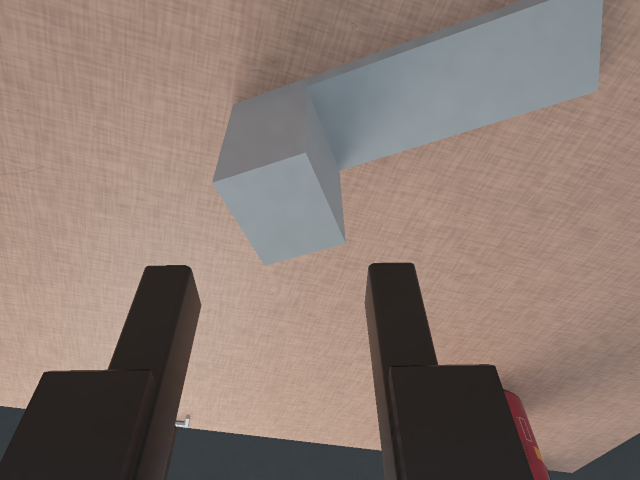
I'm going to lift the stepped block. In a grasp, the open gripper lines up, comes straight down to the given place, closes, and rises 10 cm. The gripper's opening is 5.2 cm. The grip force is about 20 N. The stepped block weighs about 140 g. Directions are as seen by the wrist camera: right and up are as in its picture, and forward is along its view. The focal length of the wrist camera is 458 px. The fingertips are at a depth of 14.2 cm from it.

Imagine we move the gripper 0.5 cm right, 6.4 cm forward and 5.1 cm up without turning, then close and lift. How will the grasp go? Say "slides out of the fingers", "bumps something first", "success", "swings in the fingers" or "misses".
bumps something first
